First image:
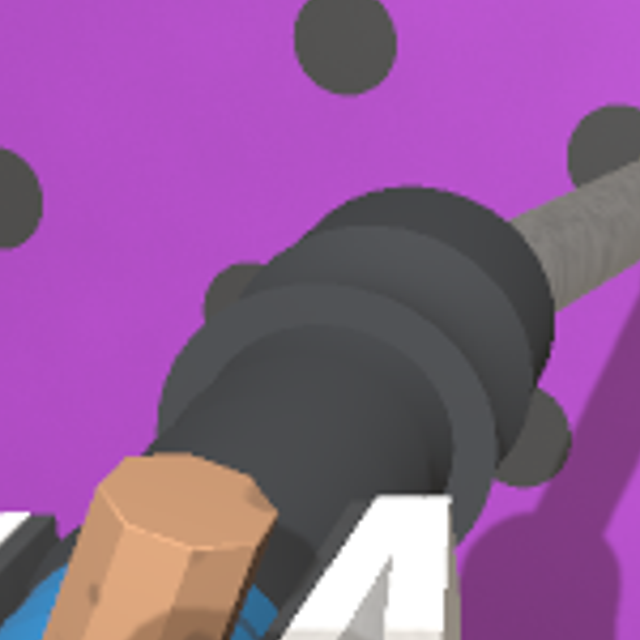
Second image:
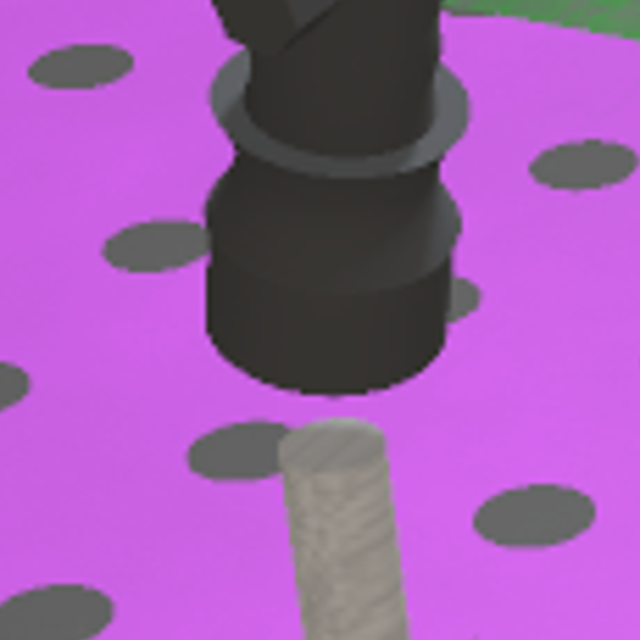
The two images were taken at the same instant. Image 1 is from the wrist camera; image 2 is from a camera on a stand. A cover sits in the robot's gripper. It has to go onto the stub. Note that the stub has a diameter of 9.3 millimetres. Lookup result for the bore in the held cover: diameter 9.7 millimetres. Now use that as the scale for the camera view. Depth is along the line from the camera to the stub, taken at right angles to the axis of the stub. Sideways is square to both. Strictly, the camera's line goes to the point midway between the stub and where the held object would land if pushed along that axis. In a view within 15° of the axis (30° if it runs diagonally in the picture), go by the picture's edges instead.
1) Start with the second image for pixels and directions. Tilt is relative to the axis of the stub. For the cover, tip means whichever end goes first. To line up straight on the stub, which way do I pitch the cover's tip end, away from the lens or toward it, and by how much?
Toward the lens, 9.4°

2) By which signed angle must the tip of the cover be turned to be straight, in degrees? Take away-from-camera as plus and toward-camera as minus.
-9.4°

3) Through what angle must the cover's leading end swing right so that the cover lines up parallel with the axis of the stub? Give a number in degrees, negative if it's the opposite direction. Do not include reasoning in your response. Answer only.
8.6

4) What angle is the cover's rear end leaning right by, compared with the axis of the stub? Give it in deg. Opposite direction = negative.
8.6

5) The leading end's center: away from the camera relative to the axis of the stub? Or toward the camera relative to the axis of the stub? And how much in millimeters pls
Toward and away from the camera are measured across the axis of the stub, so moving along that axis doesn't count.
away, 1.1 mm

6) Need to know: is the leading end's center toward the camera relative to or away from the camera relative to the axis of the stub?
away
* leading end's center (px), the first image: (420, 314)
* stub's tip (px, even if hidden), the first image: (474, 297)
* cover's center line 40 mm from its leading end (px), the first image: (236, 567)
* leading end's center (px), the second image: (326, 324)
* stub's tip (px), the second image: (331, 444)
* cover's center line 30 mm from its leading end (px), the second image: (345, 36)
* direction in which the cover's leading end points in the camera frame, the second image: [-0.17, 0.78, 0.60]
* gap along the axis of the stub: 11.2 mm
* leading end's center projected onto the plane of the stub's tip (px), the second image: (341, 437)
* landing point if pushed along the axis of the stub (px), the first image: (481, 282)
